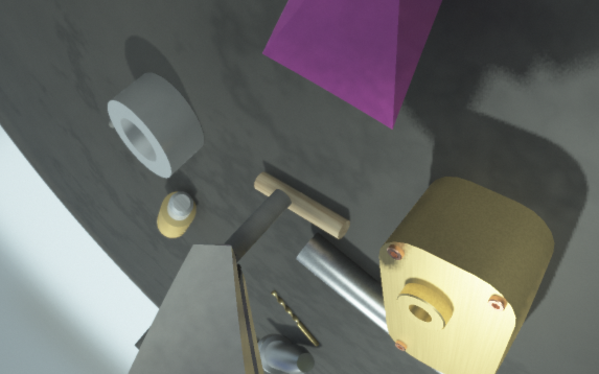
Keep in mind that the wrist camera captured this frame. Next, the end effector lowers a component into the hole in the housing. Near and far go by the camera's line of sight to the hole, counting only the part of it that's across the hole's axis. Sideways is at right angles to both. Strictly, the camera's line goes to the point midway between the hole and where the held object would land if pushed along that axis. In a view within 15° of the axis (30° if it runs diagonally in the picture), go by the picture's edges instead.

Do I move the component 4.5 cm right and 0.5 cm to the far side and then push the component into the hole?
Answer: Yes. It's already straight, so go ahead.
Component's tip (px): (283, 197)
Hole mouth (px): (420, 313)
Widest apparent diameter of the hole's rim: 27 px
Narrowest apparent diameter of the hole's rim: 11 px
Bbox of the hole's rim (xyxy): [408, 304, 431, 322]
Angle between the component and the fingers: 35°
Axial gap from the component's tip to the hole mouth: 0.1 cm
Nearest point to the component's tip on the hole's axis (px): (417, 317)
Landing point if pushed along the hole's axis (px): (286, 193)
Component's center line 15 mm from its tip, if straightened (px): (242, 240)
